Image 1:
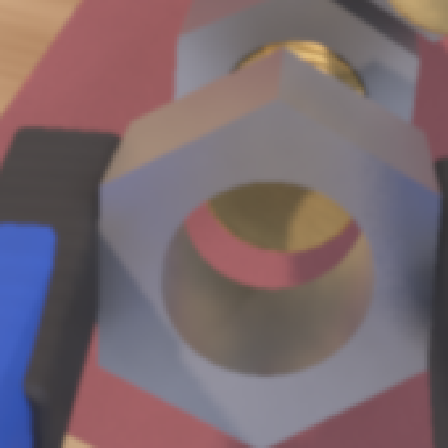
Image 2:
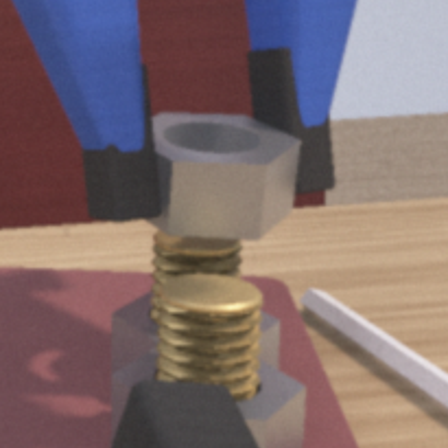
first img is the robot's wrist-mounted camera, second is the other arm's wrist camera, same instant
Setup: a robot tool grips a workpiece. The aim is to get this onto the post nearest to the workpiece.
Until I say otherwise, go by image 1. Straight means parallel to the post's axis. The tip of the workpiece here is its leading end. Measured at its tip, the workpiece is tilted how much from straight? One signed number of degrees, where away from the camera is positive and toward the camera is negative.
+7°
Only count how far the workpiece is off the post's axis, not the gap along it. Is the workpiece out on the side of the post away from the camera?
No
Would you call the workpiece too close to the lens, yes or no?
Yes
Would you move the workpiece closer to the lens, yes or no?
No
